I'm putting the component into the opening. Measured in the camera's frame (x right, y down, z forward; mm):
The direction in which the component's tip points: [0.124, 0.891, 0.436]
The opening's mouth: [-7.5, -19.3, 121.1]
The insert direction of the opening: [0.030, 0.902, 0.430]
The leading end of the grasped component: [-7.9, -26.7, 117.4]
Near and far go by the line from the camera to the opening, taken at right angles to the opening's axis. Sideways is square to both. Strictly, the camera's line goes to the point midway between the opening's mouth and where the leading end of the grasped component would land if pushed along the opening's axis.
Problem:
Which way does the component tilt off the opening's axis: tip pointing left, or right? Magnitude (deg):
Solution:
right, 5°

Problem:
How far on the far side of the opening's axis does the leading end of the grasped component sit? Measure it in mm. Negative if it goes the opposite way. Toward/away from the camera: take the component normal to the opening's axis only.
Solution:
-0.1

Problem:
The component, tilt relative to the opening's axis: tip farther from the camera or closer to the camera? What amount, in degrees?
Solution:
0°
